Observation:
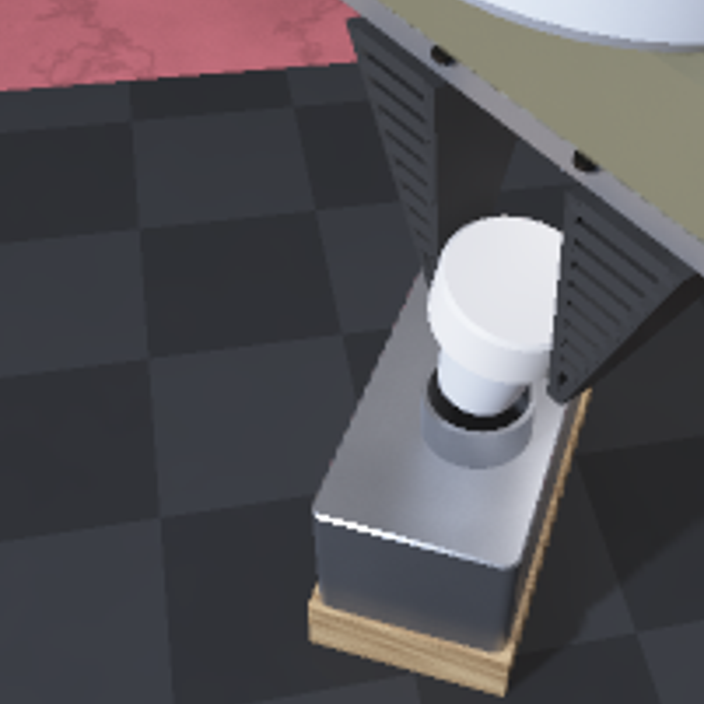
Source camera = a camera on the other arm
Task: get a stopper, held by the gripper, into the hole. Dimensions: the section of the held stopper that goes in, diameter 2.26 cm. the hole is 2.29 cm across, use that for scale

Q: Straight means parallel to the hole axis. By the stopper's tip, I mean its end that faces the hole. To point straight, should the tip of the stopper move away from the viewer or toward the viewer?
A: toward

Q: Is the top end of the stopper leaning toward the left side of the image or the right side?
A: Right side
